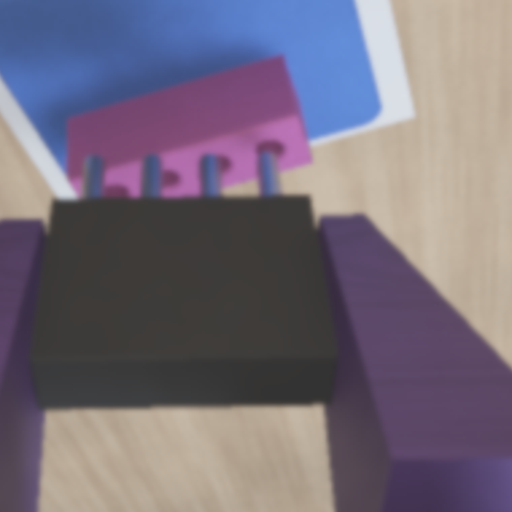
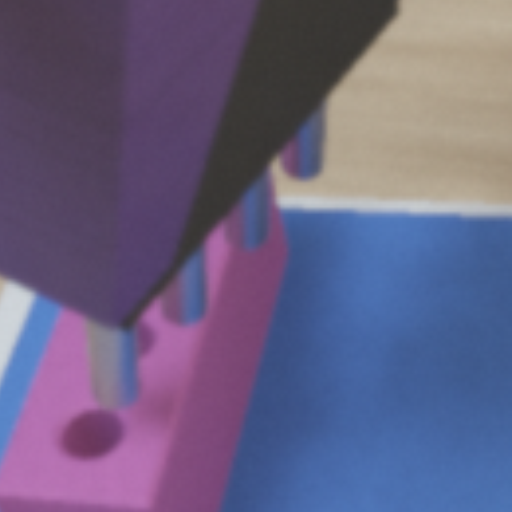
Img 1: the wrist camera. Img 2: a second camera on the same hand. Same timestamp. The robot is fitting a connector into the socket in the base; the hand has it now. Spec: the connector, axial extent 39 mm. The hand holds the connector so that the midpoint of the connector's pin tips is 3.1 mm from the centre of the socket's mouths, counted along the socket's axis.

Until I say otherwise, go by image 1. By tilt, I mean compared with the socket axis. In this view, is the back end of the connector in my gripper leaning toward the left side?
Yes

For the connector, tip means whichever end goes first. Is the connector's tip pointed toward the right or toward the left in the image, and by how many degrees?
Toward the right, 3°

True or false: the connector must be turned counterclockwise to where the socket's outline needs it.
True

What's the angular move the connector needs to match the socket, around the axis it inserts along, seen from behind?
18 degrees counterclockwise

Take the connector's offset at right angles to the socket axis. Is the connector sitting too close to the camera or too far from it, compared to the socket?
Too close

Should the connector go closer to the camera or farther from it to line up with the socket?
Farther

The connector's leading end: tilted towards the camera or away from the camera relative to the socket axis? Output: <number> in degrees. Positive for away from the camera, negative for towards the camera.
+9

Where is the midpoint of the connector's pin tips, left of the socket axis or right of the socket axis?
Left

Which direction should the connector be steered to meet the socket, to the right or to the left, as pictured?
It should be steered to the right.
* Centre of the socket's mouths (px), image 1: (190, 173)
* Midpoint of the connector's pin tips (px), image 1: (180, 162)
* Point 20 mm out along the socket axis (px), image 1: (202, 284)
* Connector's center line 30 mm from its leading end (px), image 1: (183, 321)
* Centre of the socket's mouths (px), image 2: (138, 293)
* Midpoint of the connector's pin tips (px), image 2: (215, 270)
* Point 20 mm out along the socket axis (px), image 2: (74, 72)
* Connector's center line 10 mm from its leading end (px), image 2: (214, 162)
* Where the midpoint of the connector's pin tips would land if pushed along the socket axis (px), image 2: (222, 301)
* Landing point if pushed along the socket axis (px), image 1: (179, 146)

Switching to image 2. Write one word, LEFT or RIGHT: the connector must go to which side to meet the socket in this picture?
LEFT
